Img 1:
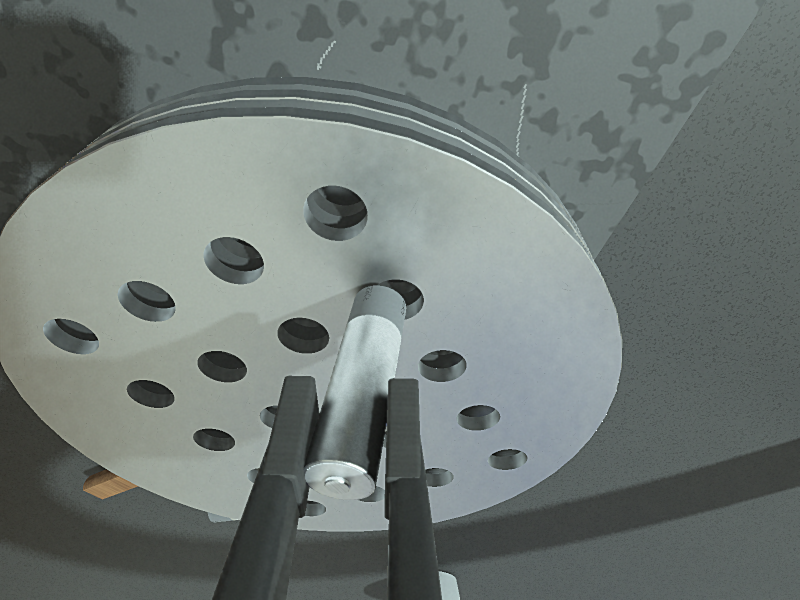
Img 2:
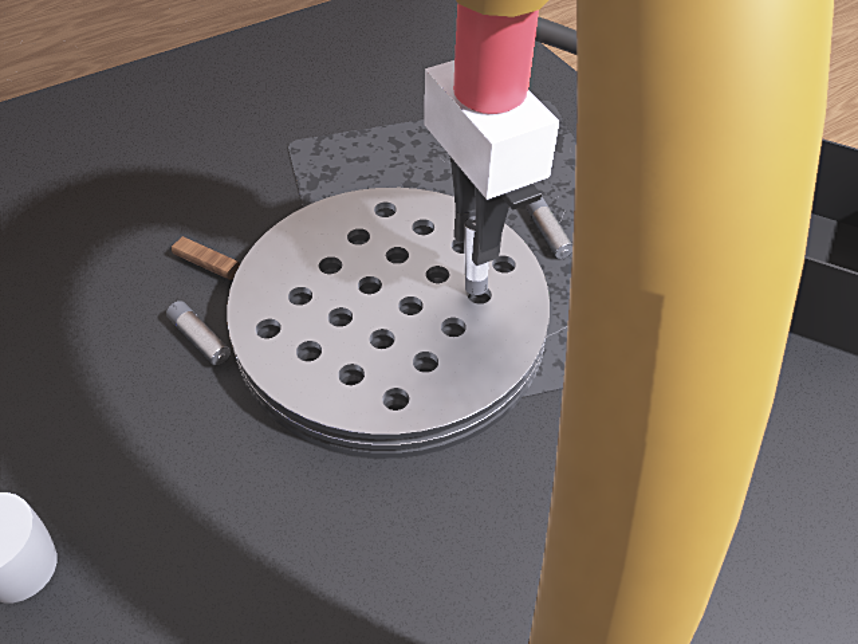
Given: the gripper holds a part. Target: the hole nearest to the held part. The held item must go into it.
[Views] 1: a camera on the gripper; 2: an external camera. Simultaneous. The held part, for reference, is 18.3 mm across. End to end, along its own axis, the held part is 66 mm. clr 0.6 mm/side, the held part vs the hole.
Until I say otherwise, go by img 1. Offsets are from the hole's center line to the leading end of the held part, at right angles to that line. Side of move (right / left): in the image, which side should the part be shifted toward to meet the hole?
Right

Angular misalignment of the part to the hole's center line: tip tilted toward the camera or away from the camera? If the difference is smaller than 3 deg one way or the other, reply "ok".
ok
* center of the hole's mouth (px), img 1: (396, 300)
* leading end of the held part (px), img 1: (380, 305)
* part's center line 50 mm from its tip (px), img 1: (350, 429)
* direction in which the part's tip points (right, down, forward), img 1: [0.12, -0.63, 0.76]
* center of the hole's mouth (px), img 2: (479, 294)
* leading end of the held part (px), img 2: (476, 287)
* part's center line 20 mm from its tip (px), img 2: (476, 268)
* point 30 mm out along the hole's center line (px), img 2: (481, 269)
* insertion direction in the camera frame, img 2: [-0.01, 0.63, 0.78]
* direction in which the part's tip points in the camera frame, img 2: [0.03, 0.71, 0.71]
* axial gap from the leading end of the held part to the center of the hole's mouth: 3 mm
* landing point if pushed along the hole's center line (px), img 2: (476, 289)
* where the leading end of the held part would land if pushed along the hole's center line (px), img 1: (380, 300)

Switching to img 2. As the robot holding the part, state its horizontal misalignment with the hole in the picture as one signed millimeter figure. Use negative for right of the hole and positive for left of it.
+3 mm

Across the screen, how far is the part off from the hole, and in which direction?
3 mm to the left
